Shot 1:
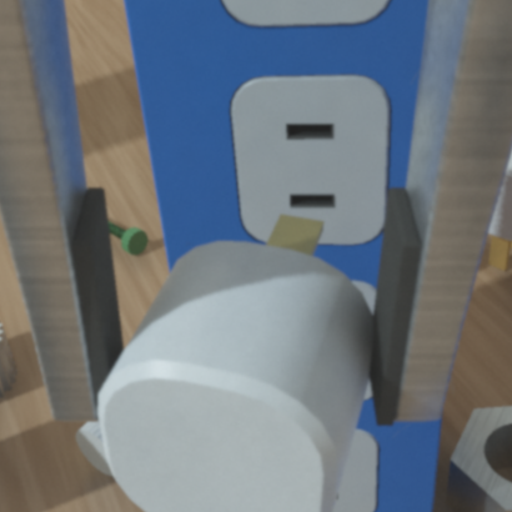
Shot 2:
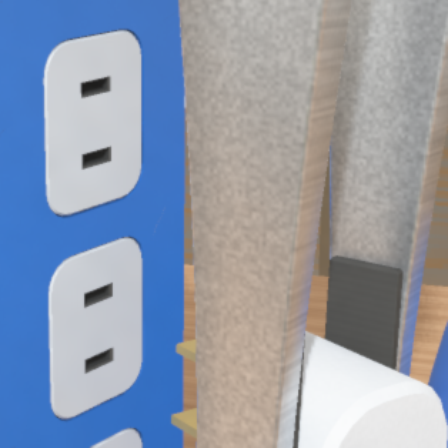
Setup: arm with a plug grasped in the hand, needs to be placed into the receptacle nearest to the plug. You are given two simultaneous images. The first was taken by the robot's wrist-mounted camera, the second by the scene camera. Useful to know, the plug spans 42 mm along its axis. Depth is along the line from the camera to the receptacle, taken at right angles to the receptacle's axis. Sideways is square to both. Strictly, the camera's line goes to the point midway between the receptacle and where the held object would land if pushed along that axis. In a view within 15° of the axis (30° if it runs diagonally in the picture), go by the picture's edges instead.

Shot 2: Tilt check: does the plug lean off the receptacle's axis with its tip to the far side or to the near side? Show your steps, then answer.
Tip at (186, 379)
20 mm back along its center line: (273, 427)
If it were straight, that would be at (287, 419)
The difference has a component of 9.1 px to the near side
At about 3.32 px/mm, that's 9.1 / 3.32 = 2.7 mm
Its back end leans asin(2.7 / 20) = 8° that way, so its tip points to the far side
Answer: far side
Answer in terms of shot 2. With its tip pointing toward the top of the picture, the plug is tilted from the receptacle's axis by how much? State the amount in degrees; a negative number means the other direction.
5
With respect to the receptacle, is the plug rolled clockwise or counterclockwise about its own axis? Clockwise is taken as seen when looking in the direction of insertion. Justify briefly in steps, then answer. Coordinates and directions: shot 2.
Across its tip, its midline runs from (183, 418) to (189, 339)
Matched to the receptacle, that would run from (185, 417) to (186, 340)
So it's rolled about 4° clockwise
Answer: clockwise
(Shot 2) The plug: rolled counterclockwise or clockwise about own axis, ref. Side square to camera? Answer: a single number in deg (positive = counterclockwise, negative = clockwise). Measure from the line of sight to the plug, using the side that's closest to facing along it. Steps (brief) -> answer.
Across its tip, its midline runs from (183, 418) to (189, 339)
Square to the camera, that would run from (167, 417) to (205, 341)
So it's rolled about 32° counterclockwise
Answer: 32
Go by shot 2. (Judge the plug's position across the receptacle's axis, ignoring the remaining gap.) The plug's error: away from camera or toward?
Away from the camera.
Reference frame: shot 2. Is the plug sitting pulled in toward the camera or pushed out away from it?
Pushed out away from the camera, 1.5 mm.
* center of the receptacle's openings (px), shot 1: (311, 167)
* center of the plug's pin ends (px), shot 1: (300, 256)
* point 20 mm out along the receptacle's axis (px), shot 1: (301, 237)
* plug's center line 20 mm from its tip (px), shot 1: (263, 345)
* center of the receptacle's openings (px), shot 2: (98, 328)
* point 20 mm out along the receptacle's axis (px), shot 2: (185, 361)
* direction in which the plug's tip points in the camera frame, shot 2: [-0.54, -0.18, 0.82]
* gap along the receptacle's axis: 20.3 mm
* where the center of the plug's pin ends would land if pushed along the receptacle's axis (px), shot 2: (98, 344)
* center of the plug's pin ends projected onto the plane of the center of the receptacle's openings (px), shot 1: (310, 184)
